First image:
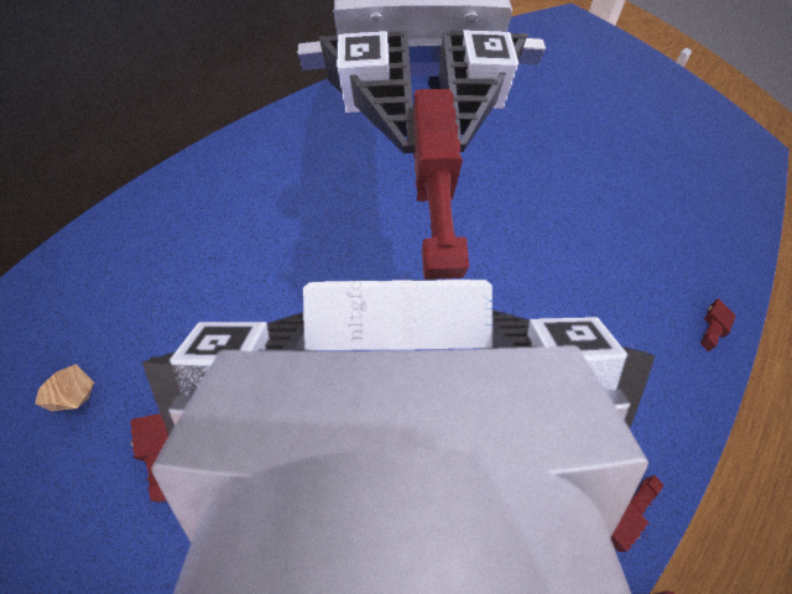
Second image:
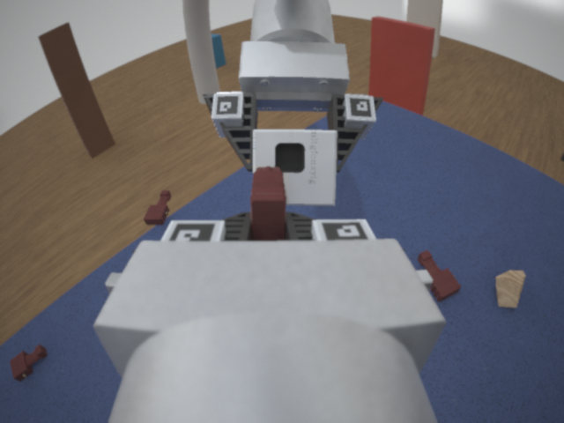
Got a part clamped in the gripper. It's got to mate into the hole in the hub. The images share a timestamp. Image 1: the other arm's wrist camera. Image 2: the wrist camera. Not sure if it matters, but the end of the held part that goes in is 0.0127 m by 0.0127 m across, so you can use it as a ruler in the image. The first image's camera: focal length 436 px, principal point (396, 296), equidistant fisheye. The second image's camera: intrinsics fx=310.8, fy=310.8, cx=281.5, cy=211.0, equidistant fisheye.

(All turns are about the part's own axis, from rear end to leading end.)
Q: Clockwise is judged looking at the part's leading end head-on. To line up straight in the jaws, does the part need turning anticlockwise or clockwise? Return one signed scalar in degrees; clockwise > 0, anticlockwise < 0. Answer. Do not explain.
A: 0
